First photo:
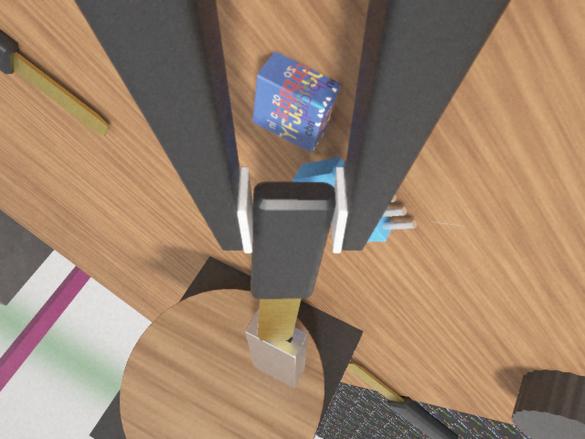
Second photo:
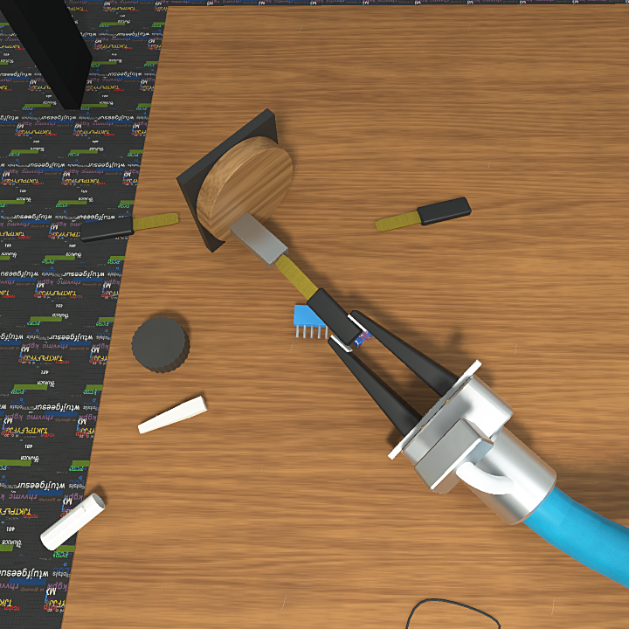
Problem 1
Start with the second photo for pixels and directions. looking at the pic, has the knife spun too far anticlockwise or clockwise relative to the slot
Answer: anticlockwise
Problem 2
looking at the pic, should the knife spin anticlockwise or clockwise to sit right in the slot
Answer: clockwise
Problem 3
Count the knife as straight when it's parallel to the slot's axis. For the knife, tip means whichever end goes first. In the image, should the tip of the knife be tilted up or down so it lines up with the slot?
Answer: down
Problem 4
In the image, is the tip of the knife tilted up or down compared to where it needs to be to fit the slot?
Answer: up
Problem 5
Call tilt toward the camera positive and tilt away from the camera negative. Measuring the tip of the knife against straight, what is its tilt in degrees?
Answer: +3.8°
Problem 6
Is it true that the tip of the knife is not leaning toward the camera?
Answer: No
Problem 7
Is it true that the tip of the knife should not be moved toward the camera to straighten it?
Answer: Yes
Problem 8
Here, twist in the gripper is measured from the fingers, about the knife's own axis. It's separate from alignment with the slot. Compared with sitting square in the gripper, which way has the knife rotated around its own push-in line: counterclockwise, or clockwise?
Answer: It has rotated counterclockwise, by 3.0 degrees.
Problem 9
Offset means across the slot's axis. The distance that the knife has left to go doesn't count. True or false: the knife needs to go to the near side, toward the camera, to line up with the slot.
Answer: False
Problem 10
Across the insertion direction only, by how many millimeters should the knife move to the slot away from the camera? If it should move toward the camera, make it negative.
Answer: +4.1 mm
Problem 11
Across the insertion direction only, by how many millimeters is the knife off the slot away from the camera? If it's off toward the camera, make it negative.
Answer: -4.1 mm
